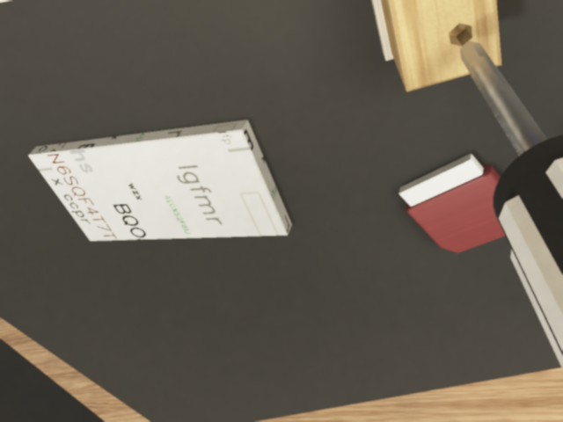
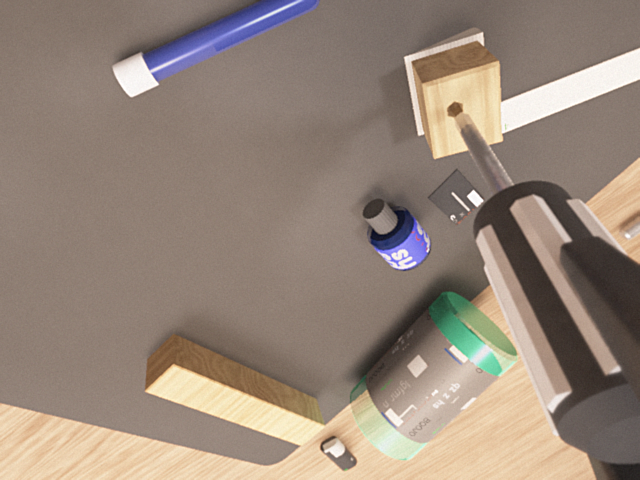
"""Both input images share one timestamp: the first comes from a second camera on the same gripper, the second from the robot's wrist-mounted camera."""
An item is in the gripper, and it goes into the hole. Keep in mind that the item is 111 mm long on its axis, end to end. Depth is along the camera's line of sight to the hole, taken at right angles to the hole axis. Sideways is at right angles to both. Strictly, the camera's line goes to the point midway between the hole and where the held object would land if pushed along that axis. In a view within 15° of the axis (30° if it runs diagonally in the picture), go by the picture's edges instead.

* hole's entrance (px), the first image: (461, 35)
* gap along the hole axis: 9.3 mm
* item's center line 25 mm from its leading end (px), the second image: (481, 153)
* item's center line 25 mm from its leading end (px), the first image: (500, 97)
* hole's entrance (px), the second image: (455, 109)
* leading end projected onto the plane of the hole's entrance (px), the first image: (460, 36)
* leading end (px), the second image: (461, 119)
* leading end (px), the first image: (470, 50)
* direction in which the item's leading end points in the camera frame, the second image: [0.02, -0.64, 0.77]
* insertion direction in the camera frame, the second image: [0.02, -0.64, 0.77]
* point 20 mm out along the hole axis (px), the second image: (469, 133)
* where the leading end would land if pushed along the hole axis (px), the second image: (455, 109)

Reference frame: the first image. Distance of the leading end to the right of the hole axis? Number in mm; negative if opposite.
0.0

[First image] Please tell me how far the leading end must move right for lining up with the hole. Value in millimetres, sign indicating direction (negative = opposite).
0.0
